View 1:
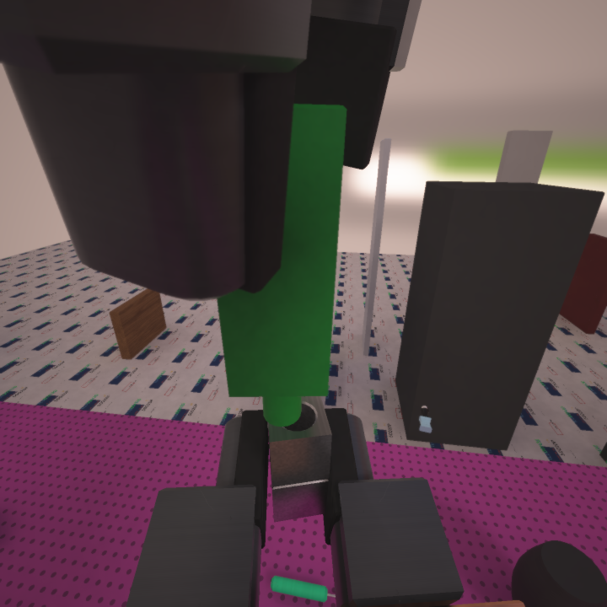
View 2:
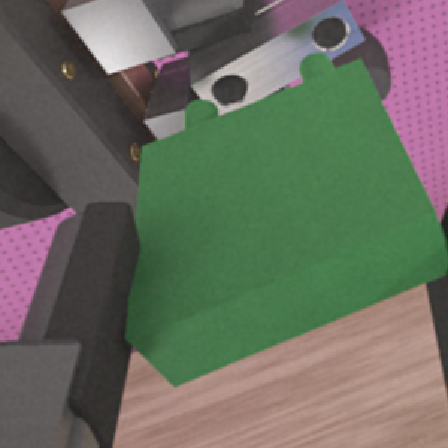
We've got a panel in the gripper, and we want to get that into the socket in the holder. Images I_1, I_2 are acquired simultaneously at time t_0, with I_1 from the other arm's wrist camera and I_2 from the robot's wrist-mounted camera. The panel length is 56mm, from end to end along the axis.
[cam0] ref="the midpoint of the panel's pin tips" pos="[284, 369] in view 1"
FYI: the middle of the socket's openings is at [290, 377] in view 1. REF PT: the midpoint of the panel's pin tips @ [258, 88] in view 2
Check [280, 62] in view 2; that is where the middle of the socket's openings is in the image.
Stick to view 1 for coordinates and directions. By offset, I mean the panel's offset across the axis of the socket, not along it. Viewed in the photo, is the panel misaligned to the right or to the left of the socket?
Left
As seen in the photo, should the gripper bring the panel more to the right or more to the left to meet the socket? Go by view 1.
It should bring it more to the right.
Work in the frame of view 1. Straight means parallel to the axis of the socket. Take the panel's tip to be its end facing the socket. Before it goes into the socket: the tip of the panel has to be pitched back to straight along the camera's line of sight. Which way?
Toward the lens
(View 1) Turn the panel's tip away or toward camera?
toward
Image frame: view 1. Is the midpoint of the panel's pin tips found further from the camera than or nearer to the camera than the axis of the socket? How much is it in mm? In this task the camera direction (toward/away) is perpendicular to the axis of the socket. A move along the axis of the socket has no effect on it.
nearer, 6.9 mm
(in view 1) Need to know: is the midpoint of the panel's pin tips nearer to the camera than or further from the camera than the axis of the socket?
nearer
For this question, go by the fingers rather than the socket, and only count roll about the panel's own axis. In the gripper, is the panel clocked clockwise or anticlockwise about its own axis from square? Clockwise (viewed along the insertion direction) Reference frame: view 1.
anticlockwise
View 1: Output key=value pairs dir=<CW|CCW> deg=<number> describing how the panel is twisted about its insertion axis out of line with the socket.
dir=CW deg=7
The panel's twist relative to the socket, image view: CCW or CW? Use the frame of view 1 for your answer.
CW
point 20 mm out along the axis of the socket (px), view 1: [289, 315]
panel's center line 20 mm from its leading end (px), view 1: [283, 300]
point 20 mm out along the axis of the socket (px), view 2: [296, 110]
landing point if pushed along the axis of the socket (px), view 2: [253, 69]
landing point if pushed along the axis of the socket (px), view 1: [285, 393]
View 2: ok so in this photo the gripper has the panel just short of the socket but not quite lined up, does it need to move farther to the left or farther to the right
farther to the right
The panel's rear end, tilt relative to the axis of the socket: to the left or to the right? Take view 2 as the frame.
left
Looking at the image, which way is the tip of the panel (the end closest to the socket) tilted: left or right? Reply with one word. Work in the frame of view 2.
right
